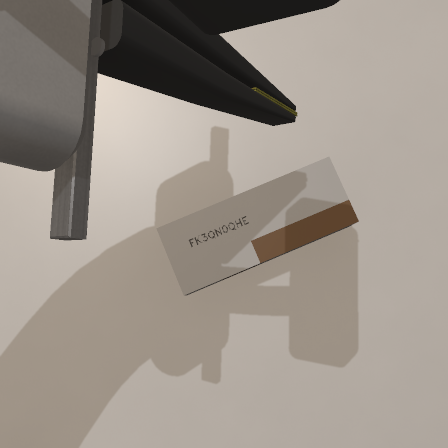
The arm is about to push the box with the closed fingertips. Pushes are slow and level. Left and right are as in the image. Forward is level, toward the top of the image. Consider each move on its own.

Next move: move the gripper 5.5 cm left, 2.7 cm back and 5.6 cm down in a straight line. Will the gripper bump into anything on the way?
No

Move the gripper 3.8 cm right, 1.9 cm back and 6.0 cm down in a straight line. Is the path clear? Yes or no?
No

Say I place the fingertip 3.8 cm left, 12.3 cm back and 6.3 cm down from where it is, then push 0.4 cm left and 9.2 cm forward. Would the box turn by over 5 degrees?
Yes.

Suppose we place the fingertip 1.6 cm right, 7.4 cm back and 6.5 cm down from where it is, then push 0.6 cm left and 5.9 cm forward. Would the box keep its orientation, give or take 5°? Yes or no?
No

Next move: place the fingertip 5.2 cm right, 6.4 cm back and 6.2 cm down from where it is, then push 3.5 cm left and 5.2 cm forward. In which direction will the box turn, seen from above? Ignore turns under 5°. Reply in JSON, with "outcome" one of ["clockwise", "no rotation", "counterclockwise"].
{"outcome": "counterclockwise"}

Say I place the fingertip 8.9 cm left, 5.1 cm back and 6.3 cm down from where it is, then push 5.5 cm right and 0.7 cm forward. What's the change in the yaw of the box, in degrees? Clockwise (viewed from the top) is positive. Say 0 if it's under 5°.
0

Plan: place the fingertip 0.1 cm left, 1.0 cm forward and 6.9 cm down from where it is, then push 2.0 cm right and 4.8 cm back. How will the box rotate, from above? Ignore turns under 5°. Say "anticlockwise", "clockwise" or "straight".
clockwise
